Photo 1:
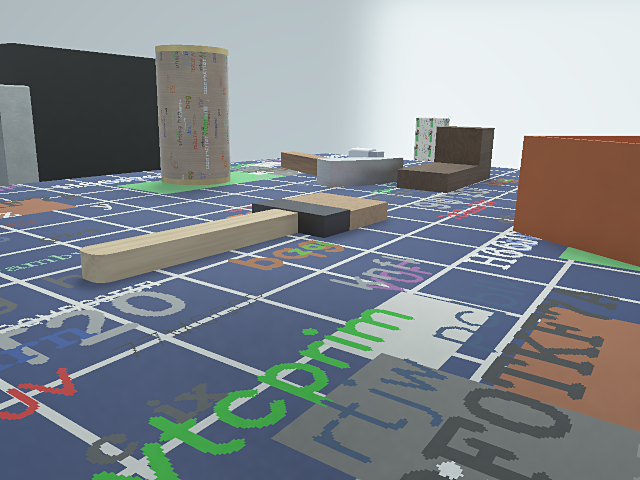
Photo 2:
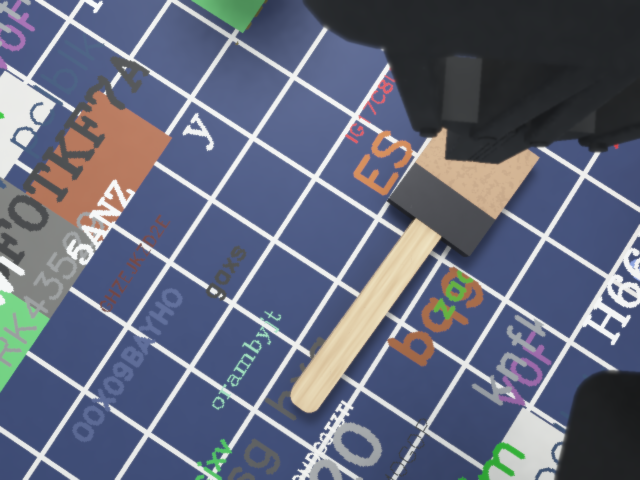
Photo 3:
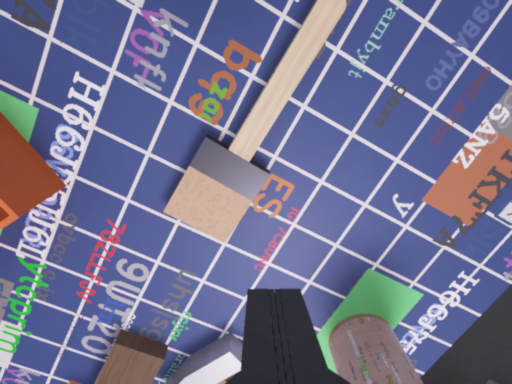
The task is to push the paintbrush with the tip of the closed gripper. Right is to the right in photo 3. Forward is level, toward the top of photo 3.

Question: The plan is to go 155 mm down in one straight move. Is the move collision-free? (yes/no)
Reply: no
